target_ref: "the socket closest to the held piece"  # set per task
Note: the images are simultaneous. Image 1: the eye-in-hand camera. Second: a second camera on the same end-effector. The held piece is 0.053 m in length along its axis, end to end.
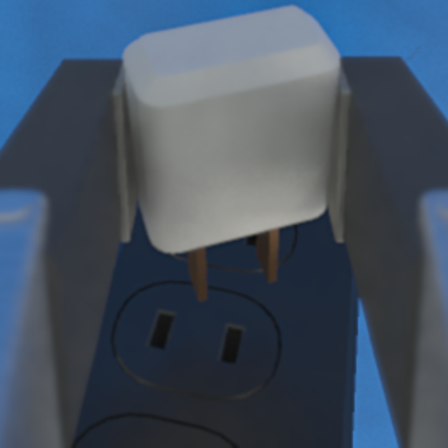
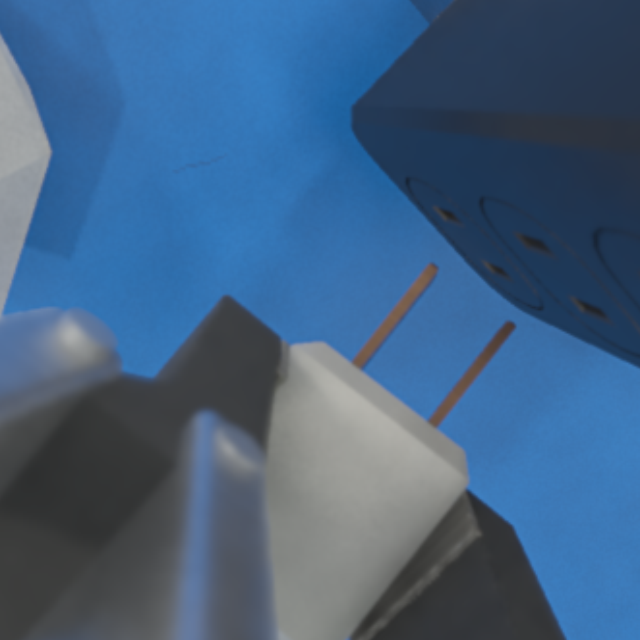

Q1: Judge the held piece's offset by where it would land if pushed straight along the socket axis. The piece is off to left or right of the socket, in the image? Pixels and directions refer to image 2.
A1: Left
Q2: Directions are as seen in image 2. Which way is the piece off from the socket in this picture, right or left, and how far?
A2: Left, 7 mm
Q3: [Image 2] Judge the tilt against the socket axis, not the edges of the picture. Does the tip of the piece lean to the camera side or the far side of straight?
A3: It leans to the far side, by 5°.
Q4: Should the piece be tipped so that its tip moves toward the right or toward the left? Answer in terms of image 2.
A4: Its tip should move toward the right.
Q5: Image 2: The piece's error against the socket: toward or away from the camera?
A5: Away
